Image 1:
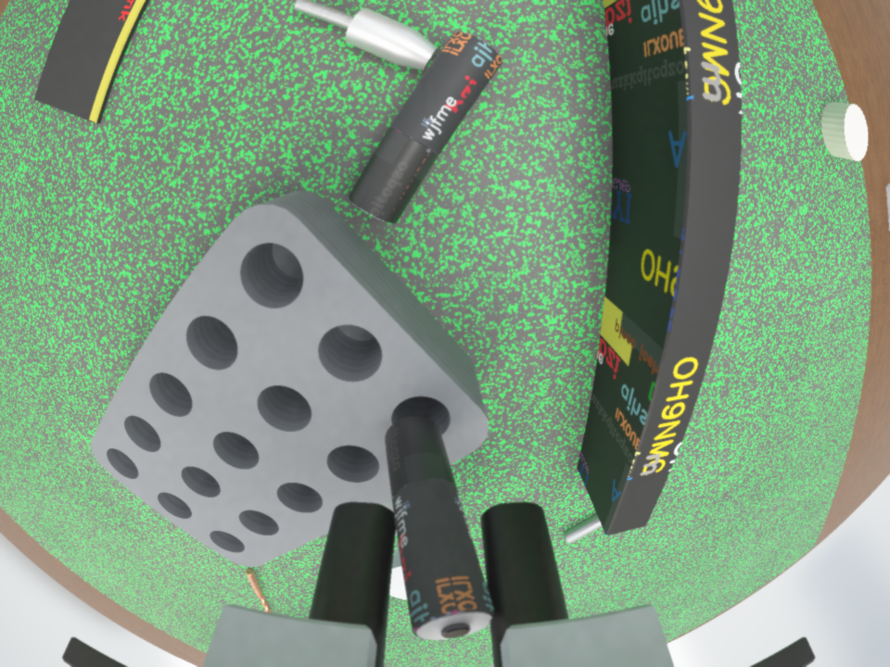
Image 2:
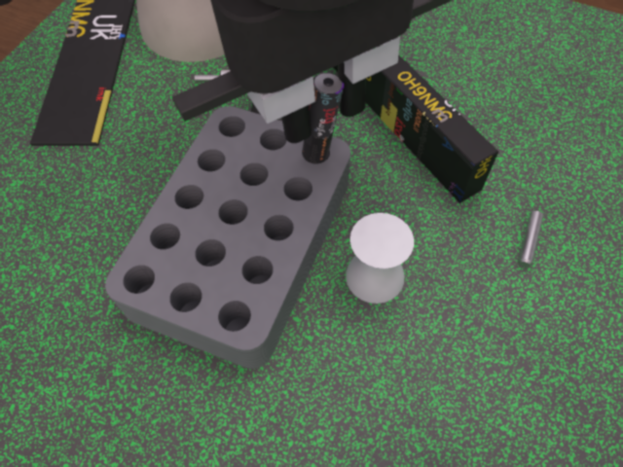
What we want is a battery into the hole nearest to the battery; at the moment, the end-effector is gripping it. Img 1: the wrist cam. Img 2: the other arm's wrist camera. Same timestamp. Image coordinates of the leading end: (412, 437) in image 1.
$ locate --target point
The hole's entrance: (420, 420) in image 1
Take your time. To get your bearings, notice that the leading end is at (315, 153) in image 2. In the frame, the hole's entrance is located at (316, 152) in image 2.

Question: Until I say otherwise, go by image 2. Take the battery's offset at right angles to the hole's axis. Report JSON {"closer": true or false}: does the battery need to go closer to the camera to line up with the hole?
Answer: {"closer": false}
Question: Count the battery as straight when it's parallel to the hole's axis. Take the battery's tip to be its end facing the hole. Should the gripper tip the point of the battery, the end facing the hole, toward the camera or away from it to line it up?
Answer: Away from it
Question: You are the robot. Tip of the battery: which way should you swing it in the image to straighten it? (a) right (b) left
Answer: a
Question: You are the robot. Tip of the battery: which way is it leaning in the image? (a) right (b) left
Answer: b
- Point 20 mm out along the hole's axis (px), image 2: (315, 128)
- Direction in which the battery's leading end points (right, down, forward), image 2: [-0.12, 0.53, 0.84]
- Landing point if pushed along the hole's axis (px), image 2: (315, 157)
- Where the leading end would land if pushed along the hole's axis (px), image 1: (412, 428)
